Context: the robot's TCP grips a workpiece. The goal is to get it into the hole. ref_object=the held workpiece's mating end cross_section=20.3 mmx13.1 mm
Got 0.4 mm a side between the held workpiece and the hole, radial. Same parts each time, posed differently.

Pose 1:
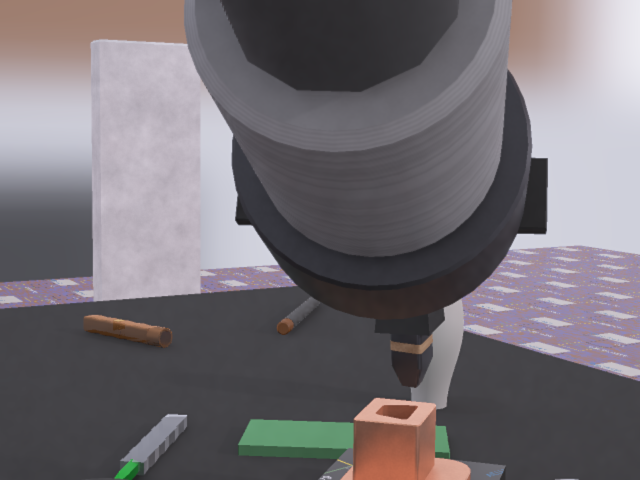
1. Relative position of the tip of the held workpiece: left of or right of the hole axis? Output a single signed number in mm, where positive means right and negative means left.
6

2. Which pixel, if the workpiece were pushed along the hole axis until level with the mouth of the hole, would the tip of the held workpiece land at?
(410, 413)

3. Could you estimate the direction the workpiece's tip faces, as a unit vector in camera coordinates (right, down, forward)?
[0.03, 0.99, 0.15]

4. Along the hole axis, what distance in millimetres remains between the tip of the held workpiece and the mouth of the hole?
12 mm

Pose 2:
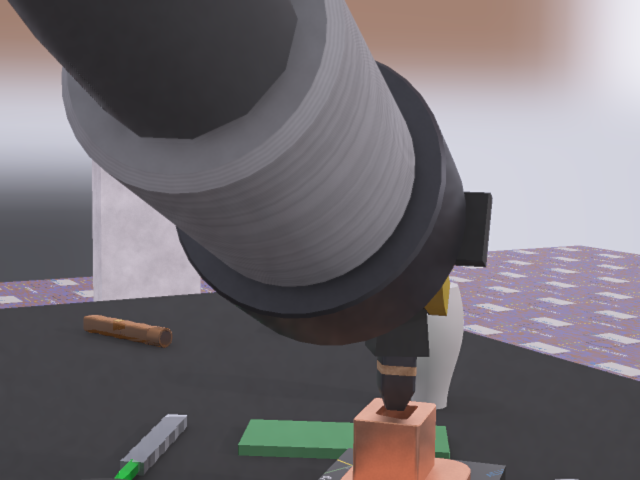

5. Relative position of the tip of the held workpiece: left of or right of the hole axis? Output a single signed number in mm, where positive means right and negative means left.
-1

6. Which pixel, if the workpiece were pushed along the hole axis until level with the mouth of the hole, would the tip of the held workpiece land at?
(393, 409)

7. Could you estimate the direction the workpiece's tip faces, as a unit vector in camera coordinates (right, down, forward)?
[-0.04, 1.00, 0.06]

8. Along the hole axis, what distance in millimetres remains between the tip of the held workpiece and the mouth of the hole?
0 mm
